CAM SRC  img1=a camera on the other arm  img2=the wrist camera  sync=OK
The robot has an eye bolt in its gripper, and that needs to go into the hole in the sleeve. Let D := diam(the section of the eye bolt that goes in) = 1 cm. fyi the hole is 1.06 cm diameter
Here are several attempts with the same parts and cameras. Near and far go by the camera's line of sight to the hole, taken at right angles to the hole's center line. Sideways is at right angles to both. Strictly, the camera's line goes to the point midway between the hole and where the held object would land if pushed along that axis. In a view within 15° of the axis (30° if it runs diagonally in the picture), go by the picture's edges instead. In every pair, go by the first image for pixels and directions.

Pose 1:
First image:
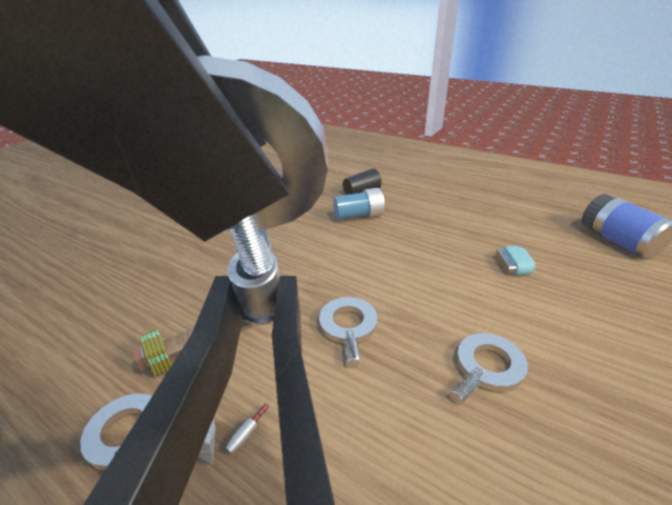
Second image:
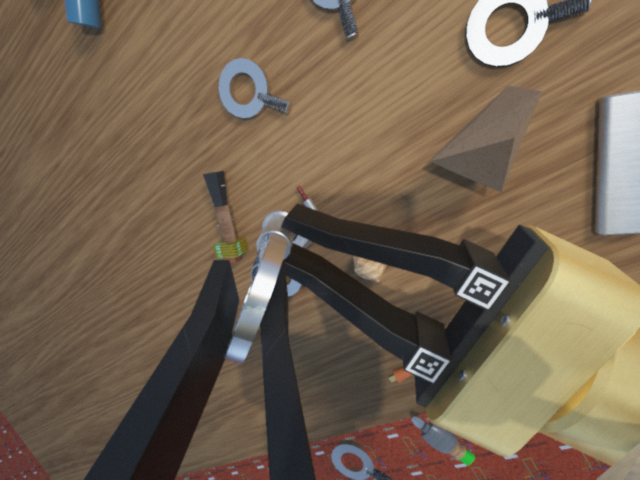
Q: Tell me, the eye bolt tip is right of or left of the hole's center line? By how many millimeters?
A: Right, 2.0 mm
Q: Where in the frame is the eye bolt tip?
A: [258, 263]
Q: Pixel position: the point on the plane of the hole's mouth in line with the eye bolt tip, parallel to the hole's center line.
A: [258, 264]

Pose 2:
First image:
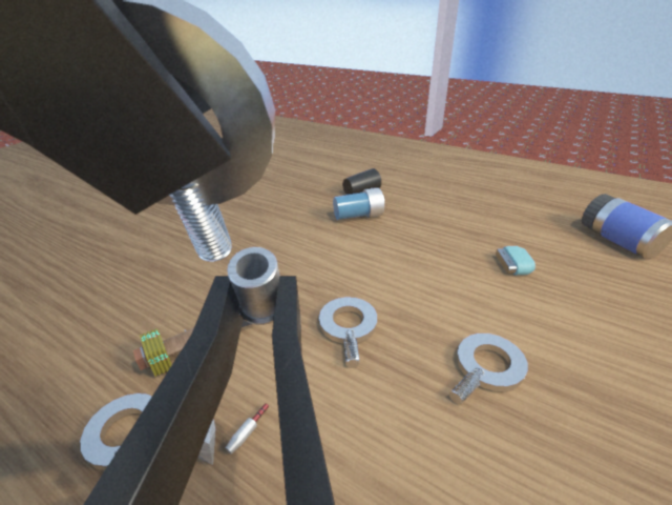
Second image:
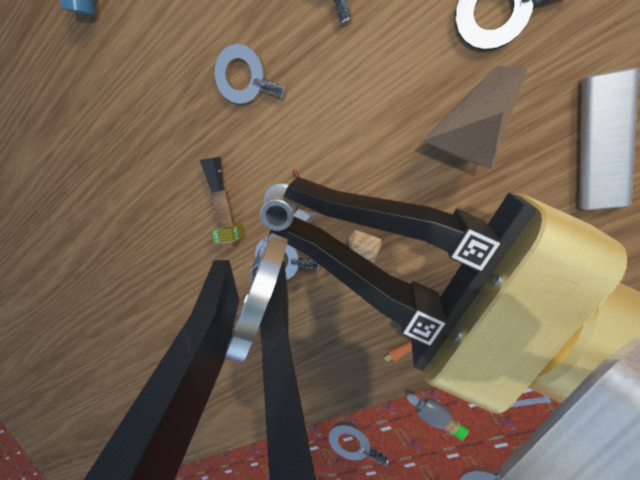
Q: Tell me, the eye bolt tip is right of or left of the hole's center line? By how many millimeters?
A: Left, 8.6 mm
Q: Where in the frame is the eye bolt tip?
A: [214, 248]
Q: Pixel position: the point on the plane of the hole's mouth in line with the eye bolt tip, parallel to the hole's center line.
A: [225, 273]

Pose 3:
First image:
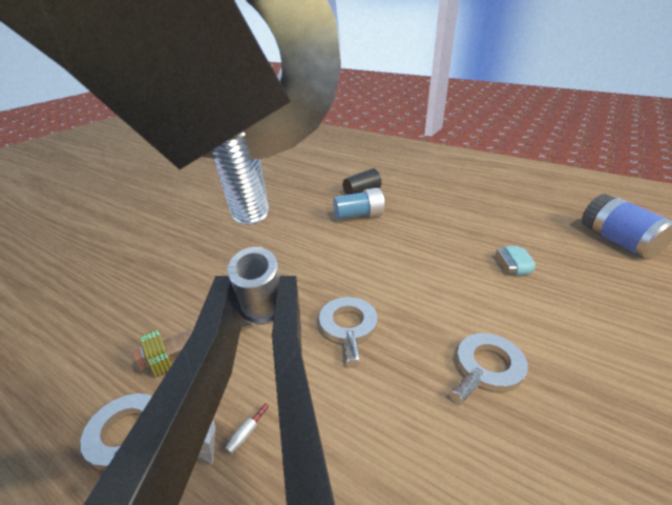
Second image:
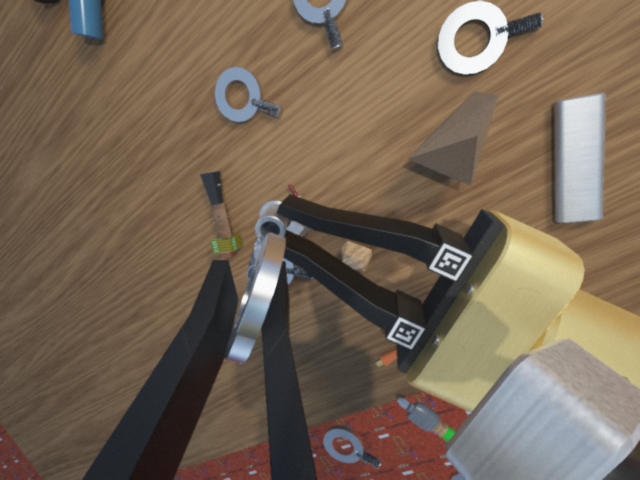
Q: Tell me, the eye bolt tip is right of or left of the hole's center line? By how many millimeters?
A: Right, 3.7 mm
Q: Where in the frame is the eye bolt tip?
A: [250, 210]
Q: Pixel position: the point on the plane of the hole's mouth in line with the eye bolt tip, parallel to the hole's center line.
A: [264, 267]

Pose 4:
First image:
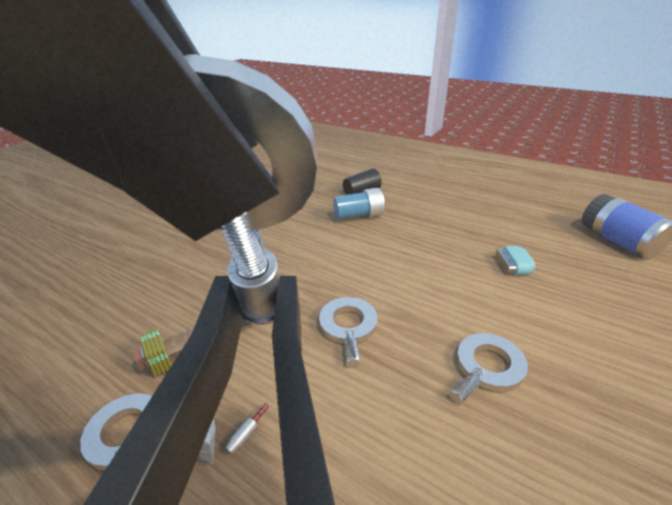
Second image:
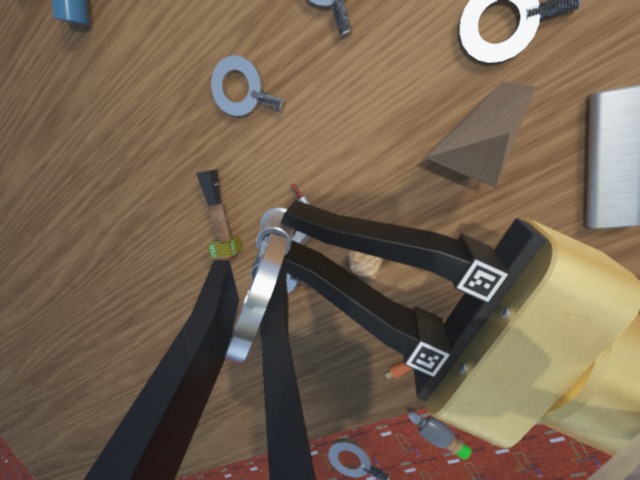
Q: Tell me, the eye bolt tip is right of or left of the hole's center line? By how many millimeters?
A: 0.0 mm
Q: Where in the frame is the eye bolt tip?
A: [252, 265]
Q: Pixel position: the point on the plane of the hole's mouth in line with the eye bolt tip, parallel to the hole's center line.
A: [252, 265]

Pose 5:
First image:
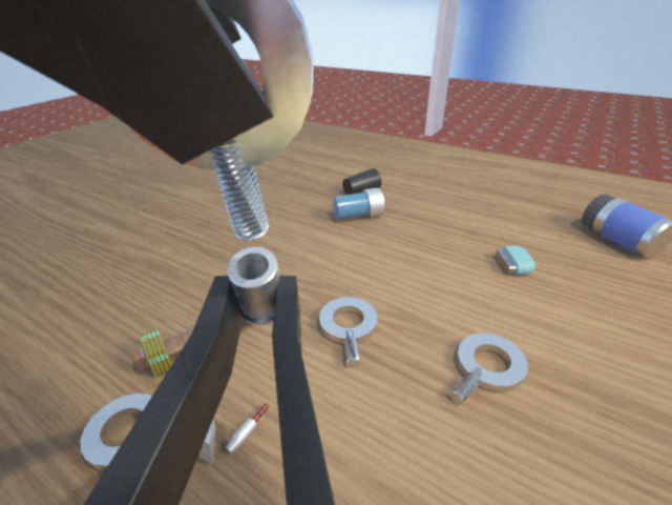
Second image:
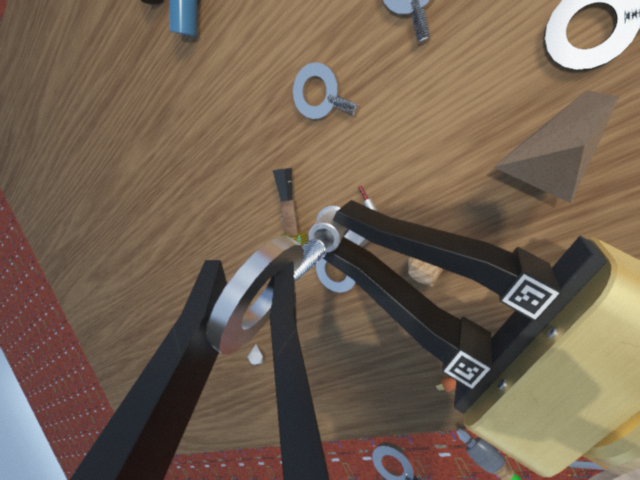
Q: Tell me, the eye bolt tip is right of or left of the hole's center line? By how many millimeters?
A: Right, 2.8 mm
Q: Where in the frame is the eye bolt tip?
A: [252, 230]
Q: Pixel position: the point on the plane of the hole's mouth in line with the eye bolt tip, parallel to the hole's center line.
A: [261, 266]
